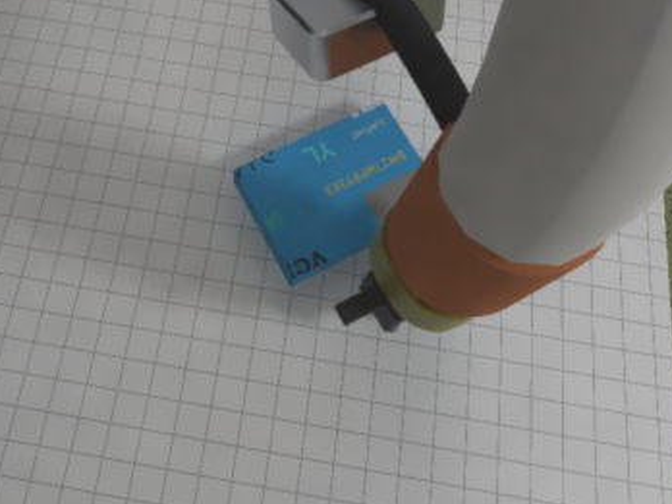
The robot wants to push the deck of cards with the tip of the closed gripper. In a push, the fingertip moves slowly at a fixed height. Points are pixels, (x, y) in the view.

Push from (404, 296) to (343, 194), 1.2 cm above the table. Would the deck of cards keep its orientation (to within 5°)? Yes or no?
Yes
